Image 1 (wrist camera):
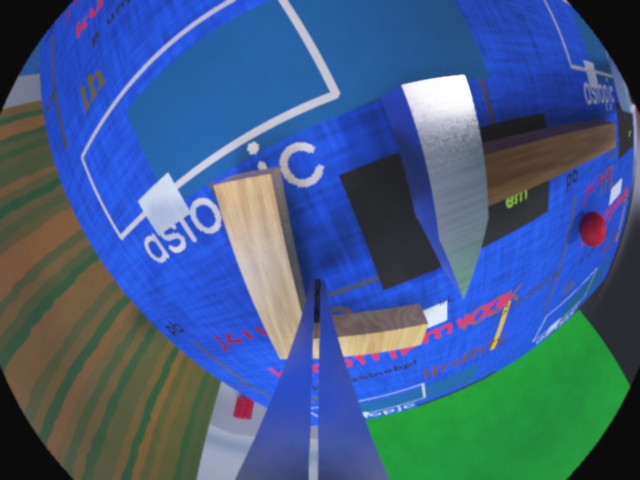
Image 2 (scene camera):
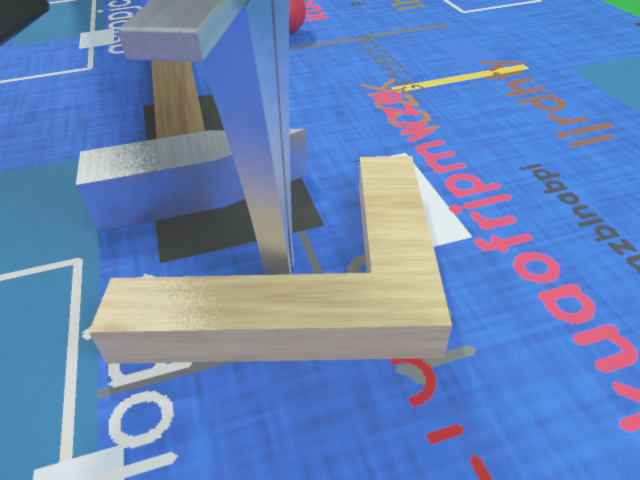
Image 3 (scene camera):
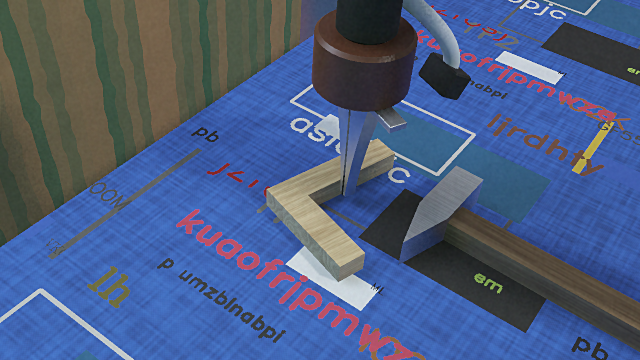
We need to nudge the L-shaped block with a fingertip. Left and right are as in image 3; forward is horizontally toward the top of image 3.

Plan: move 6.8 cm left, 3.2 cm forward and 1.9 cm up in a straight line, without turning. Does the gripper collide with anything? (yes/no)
yes
